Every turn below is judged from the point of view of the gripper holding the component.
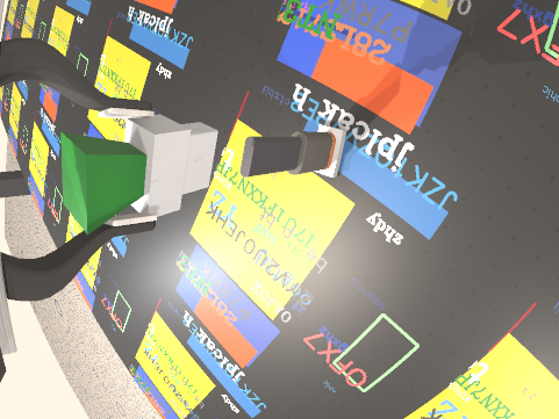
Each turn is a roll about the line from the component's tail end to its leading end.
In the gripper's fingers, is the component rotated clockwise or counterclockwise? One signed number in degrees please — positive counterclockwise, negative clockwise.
-24
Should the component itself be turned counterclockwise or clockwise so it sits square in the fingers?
counterclockwise
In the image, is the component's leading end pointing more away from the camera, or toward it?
away
